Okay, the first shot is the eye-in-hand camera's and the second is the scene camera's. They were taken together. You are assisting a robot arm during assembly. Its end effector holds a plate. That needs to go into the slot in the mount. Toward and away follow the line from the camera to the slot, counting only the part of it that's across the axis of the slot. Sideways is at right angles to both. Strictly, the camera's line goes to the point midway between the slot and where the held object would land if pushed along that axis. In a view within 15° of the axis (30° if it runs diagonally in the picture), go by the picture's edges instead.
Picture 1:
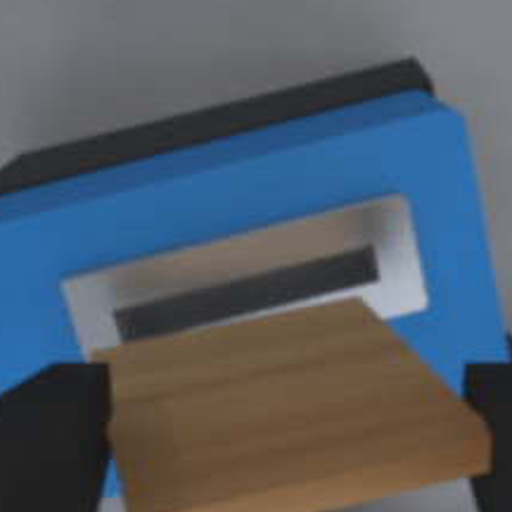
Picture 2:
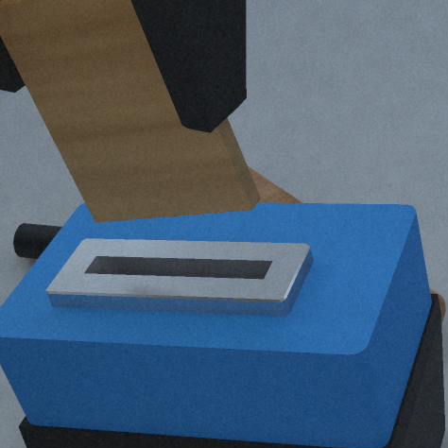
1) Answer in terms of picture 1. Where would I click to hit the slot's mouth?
(246, 295)
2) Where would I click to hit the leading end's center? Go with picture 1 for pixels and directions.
(228, 335)
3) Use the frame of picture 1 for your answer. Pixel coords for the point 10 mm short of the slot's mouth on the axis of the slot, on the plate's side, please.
(249, 315)
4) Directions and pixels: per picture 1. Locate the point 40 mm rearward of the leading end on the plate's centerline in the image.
(298, 455)
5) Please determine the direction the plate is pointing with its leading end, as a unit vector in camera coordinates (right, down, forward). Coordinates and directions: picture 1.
[-0.23, -0.34, 0.91]
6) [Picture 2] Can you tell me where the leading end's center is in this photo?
(175, 211)
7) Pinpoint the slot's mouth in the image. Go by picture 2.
(177, 267)
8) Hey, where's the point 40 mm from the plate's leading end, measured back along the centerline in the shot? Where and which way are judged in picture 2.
(93, 34)
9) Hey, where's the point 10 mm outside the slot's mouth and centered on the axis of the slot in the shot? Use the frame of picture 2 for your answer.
(164, 229)
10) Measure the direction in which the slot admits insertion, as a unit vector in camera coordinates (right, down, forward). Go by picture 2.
[0.14, 0.80, 0.59]
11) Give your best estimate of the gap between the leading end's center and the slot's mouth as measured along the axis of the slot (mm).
14.1 mm
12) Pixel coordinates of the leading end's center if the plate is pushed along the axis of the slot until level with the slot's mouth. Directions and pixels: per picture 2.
(193, 265)
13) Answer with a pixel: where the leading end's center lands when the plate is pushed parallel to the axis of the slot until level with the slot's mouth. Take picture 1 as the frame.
(226, 306)
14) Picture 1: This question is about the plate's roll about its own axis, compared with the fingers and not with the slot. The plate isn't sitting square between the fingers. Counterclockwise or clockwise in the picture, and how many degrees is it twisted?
Counterclockwise, 8°
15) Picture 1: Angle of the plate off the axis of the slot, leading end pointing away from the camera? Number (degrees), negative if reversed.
-2
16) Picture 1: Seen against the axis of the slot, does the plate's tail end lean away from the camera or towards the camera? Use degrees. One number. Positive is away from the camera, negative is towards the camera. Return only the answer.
2
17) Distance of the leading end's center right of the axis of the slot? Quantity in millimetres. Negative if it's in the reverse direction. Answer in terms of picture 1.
-3.3
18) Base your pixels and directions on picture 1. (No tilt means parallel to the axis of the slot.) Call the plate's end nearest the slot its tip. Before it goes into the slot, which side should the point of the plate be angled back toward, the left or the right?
It should be angled back toward the right.
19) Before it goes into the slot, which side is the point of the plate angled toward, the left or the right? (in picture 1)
It's angled toward the left.
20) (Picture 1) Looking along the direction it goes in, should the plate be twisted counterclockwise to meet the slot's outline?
Yes.
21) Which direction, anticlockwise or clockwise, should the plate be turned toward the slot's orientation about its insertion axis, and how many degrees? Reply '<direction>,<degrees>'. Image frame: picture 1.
anticlockwise,6
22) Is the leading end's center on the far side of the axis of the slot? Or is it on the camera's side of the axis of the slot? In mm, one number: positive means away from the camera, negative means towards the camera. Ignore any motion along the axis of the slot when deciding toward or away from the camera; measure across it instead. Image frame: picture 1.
1.4
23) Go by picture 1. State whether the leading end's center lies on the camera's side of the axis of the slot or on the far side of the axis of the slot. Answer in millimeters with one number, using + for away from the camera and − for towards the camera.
1.4
